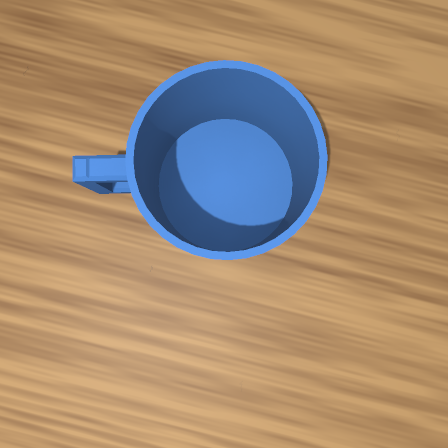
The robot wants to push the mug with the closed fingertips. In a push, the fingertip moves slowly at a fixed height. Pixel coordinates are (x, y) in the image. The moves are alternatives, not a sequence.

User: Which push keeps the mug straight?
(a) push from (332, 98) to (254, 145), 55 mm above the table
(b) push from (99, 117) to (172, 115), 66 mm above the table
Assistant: (a)
